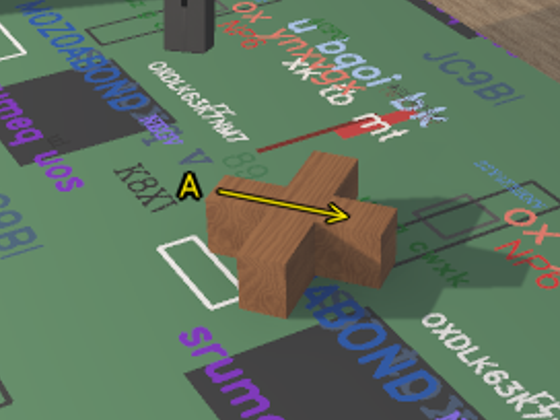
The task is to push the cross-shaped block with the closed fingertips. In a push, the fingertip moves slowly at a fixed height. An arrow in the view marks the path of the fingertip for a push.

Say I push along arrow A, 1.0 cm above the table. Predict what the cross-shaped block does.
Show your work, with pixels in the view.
The push goes from (219, 191) to (345, 216).
In the view, it goes mostly right.
The center of mass is at (300, 230). Projected to the push's height, it's at (301, 241).
The push's line passes above the center of mass.
Pushing right, above the center of mass, turns it clockwise.
Answer: It slides, and turns clockwise by about 35° (seen from above).
